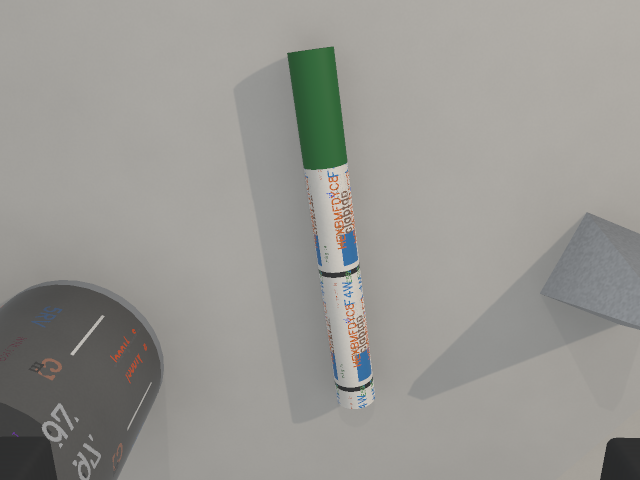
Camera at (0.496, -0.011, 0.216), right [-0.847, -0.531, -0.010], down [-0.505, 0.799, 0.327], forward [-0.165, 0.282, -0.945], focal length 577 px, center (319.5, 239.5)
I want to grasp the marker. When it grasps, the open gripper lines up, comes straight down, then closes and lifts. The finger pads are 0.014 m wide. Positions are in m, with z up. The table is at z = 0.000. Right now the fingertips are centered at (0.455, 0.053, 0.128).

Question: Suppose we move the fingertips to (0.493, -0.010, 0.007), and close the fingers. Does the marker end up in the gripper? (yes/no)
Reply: yes
